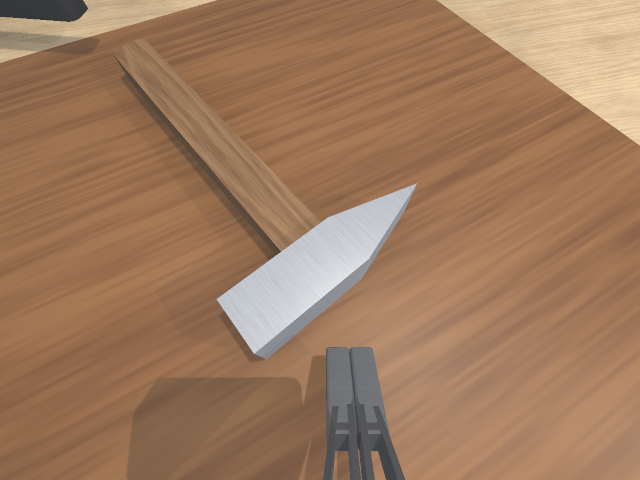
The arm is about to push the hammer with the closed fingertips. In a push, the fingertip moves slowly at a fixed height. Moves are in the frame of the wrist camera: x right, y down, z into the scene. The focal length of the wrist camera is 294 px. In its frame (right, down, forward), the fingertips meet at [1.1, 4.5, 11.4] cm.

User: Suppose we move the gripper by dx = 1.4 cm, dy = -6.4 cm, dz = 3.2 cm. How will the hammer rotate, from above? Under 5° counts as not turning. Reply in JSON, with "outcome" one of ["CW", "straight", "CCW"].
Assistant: {"outcome": "CCW"}
